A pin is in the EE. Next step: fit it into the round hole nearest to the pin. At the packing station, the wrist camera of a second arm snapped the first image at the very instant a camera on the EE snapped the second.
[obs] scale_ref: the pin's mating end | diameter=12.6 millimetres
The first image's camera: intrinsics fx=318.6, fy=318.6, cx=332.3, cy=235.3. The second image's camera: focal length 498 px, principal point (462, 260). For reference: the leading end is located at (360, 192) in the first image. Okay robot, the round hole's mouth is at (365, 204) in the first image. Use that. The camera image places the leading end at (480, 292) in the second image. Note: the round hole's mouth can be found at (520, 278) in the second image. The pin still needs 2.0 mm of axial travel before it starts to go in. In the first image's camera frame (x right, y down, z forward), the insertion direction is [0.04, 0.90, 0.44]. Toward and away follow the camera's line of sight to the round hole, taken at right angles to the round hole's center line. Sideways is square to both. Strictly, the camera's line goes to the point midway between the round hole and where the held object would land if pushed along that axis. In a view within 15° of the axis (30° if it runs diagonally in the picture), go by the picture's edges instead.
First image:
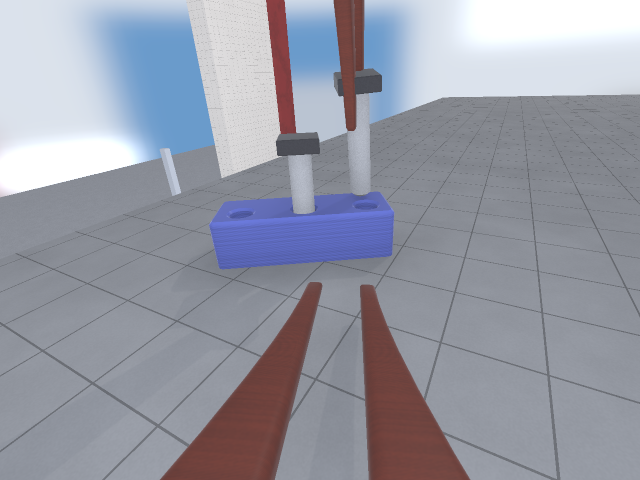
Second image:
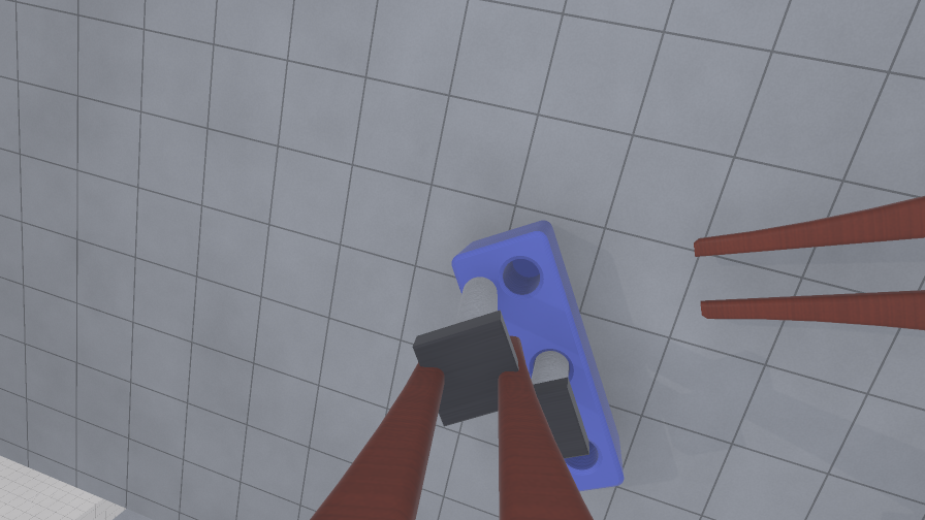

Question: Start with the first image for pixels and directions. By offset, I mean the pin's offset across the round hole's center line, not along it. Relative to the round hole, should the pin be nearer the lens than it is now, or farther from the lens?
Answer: Nearer
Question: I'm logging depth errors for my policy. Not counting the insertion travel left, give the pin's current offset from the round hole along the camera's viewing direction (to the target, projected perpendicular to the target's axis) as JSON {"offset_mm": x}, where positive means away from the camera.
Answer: {"offset_mm": 15.3}
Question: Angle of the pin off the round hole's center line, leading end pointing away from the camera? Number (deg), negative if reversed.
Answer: +10
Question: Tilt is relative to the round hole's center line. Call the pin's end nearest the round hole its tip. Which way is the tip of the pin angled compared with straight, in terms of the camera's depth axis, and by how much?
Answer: Away from the camera, 10°
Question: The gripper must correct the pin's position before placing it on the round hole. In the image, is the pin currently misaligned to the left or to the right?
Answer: To the left
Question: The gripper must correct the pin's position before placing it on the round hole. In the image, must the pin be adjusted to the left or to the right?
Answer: To the right
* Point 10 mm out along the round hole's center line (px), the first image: (366, 188)
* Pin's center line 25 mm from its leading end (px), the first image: (359, 155)
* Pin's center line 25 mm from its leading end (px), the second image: (477, 314)
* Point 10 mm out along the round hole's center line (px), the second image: (517, 285)
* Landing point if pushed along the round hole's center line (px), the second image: (481, 290)
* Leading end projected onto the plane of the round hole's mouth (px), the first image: (360, 195)
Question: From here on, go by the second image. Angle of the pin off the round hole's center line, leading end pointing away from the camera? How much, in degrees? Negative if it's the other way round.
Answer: +5
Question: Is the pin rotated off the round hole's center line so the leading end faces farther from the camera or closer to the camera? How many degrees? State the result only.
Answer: 5° farther
